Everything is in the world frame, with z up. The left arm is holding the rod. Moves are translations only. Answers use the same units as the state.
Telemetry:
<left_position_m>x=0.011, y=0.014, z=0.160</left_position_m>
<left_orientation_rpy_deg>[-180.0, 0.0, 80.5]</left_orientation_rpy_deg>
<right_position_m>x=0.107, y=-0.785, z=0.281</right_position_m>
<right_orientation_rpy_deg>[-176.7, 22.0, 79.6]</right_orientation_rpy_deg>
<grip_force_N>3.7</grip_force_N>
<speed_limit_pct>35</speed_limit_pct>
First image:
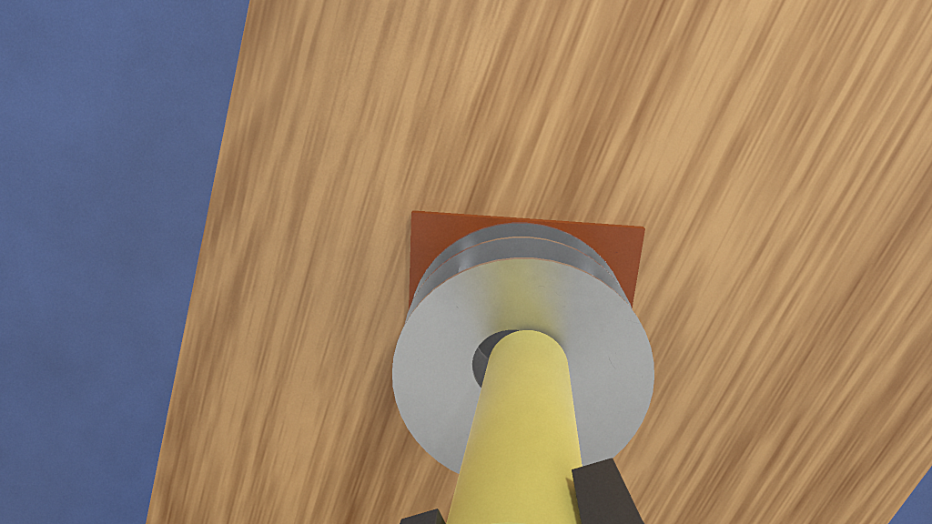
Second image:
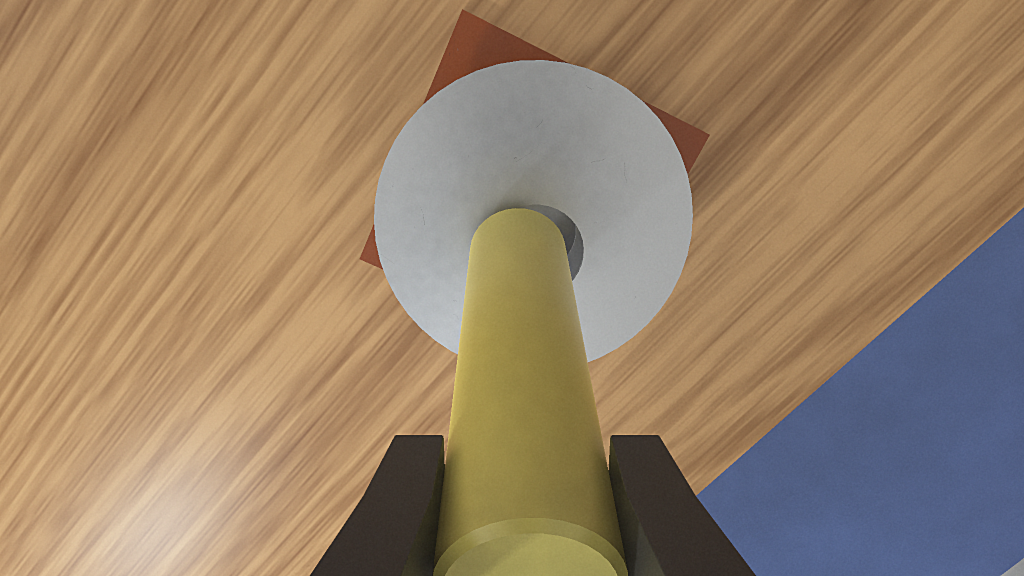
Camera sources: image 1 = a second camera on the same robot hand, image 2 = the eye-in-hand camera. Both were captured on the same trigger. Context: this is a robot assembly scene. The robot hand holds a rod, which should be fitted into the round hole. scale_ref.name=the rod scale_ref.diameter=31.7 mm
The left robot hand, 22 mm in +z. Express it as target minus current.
x=0.000, y=0.000, z=0.022
